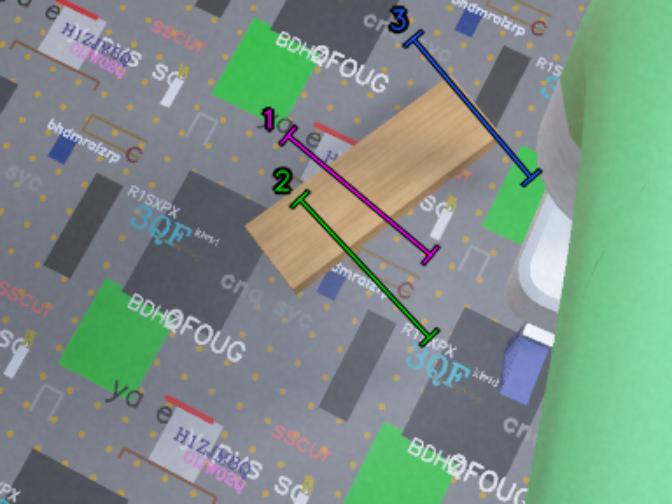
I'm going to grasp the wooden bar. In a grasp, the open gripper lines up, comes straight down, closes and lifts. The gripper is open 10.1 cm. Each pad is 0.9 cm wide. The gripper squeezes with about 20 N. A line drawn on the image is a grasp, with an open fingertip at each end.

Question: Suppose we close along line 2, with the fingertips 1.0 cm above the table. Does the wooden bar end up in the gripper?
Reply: No
